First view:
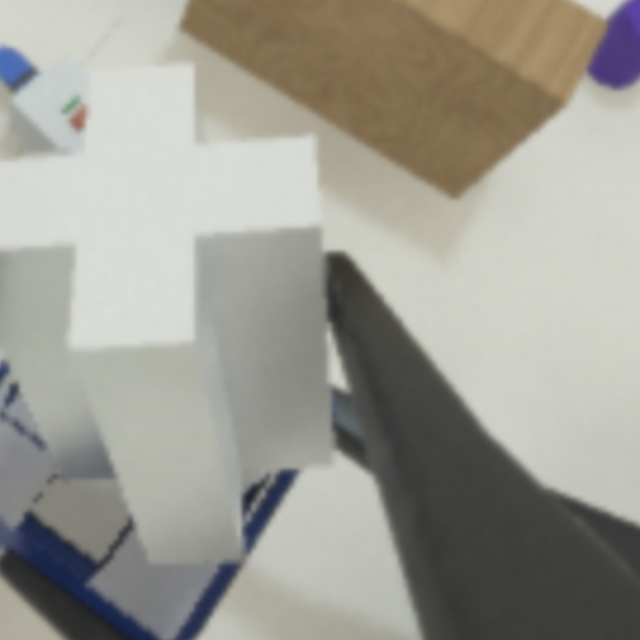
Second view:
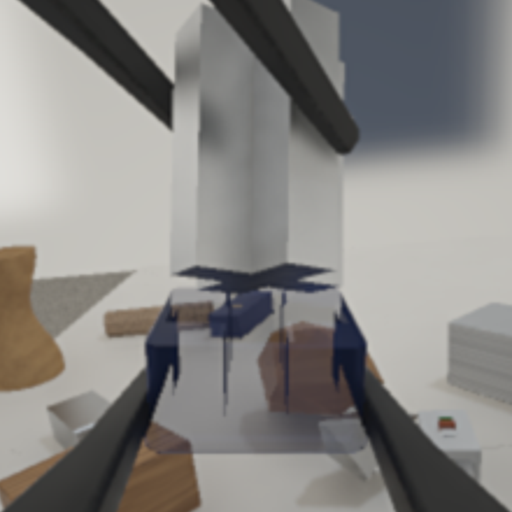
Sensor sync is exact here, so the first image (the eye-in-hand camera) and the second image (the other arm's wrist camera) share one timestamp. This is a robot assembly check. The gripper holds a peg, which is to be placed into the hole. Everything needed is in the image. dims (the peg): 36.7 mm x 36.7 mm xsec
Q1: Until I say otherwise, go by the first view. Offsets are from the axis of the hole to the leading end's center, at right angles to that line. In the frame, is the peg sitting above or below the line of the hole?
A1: Below

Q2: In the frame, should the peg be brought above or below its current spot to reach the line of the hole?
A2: Above

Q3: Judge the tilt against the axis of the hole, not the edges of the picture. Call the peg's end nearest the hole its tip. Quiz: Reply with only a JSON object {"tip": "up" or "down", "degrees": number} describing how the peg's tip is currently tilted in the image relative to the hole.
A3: {"tip": "down", "degrees": 14}

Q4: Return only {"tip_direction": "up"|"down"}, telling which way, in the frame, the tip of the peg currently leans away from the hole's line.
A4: {"tip_direction": "down"}

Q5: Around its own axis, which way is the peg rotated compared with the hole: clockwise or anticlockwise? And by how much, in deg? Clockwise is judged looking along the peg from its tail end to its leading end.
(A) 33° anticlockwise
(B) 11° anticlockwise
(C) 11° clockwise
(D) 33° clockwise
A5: A

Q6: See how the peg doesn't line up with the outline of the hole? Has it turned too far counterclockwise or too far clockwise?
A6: counterclockwise

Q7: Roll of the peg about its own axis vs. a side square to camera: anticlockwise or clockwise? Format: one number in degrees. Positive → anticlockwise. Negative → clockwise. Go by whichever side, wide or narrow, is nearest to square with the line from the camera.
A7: -12

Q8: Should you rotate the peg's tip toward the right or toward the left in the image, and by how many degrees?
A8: Toward the left, 20°

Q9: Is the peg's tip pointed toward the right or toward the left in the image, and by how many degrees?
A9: Toward the right, 20°

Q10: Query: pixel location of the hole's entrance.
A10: [145, 427]

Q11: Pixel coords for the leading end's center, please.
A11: [196, 434]

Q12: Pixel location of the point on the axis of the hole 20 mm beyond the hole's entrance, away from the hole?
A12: [175, 390]

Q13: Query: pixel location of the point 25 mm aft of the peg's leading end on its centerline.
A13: [172, 335]

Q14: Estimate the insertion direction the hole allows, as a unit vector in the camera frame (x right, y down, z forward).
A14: [-0.22, 0.40, 0.89]

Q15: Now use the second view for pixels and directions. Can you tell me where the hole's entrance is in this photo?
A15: [255, 311]

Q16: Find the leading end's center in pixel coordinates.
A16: [259, 281]

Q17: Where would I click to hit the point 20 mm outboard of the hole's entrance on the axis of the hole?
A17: [255, 223]

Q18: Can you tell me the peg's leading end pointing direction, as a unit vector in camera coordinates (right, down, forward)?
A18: [-0.01, 1.00, -0.07]

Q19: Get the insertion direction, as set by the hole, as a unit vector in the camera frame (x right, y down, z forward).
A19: [0.00, 0.93, 0.36]

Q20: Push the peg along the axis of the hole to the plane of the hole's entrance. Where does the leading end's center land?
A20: [259, 320]

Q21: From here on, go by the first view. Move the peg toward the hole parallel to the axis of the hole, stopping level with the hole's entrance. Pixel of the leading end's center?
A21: [182, 448]
